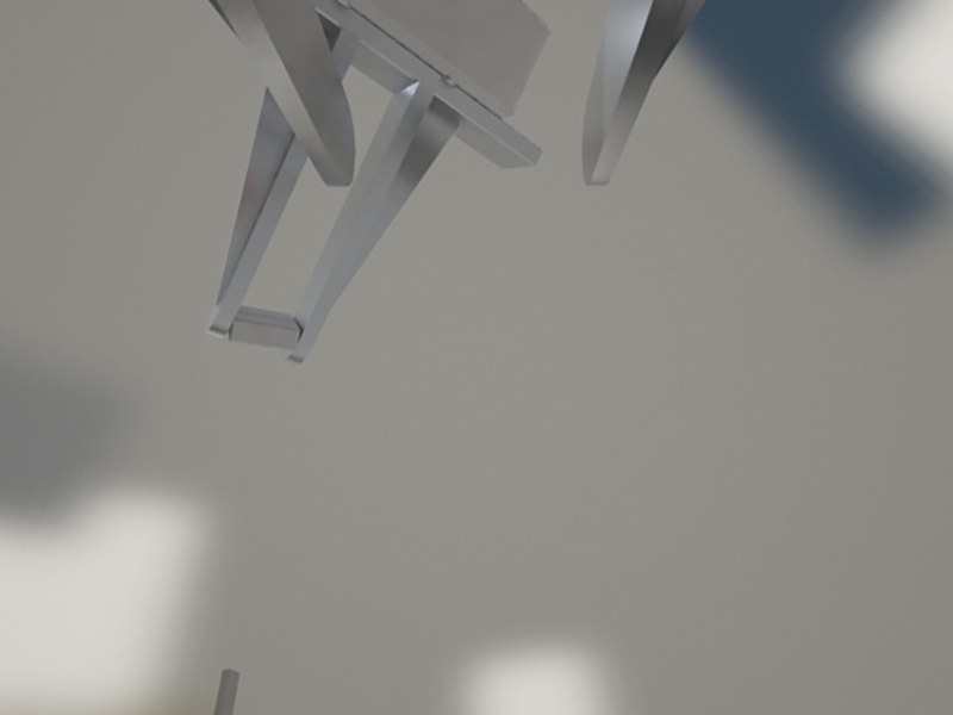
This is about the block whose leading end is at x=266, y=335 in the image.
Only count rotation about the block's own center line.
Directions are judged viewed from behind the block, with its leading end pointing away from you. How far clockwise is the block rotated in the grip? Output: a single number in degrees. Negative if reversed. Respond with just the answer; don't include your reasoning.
12.4
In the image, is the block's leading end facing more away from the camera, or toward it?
Toward
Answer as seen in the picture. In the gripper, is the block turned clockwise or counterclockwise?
Counterclockwise
